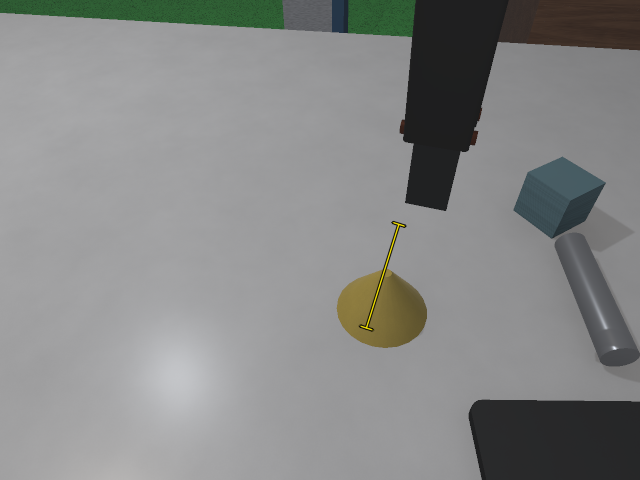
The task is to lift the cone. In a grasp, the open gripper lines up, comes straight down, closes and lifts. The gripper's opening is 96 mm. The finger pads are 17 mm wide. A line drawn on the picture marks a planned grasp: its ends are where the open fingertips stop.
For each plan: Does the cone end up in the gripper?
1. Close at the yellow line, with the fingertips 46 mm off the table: No.
